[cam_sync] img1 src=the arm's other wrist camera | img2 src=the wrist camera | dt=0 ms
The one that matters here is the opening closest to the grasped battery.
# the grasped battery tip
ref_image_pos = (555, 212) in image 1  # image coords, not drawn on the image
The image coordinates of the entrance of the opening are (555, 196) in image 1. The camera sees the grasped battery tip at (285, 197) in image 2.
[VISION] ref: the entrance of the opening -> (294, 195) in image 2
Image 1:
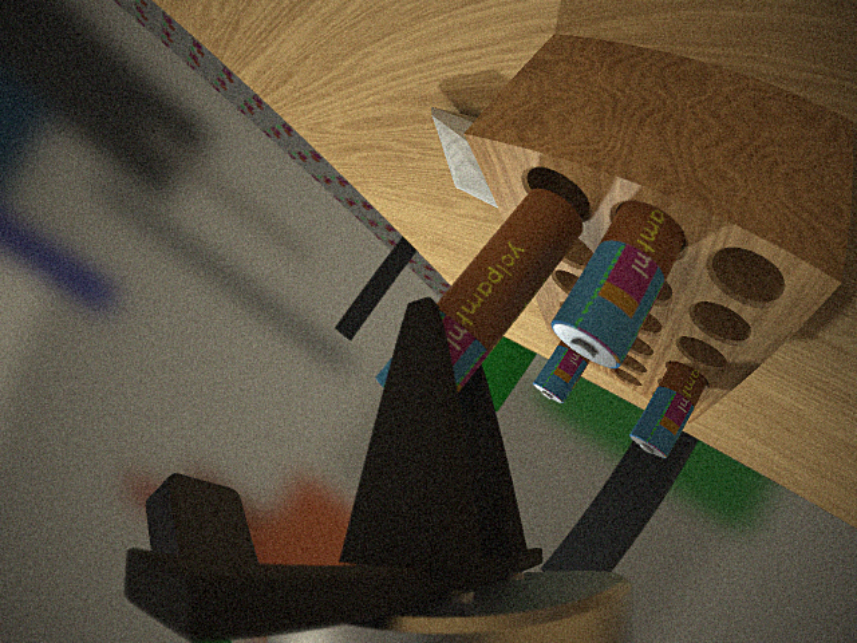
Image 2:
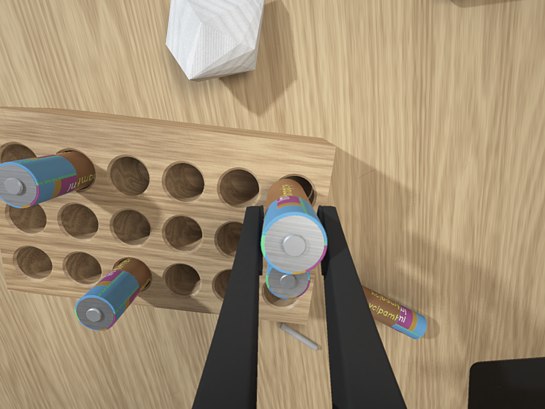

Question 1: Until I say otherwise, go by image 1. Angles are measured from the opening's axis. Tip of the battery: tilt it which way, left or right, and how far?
4° to the left
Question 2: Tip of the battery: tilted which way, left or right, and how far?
4° to the right
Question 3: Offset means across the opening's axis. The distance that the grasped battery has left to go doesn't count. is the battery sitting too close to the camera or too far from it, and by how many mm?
too far from the camera, 3.3 mm
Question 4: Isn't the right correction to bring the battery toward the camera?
Yes
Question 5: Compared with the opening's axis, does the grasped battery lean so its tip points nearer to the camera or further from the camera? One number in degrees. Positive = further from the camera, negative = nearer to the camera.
0
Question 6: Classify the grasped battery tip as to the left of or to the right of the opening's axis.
Right
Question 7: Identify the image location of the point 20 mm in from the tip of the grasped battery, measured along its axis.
(514, 264)
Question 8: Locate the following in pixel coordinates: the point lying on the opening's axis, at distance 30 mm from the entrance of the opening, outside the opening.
(496, 282)
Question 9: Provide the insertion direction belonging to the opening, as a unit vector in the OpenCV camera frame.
[0.58, -0.81, 0.08]
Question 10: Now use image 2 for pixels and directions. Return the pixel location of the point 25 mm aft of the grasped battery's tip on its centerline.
(288, 209)
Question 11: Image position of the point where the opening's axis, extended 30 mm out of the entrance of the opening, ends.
(296, 214)
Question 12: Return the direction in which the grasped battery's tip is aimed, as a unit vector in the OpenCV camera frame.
[0.00, -0.24, 0.97]
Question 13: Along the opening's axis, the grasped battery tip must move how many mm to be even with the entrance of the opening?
2.5 mm
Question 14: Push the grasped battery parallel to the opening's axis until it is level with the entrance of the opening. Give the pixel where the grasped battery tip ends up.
(285, 196)
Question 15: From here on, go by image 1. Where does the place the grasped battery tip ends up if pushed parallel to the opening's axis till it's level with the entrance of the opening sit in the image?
(560, 205)
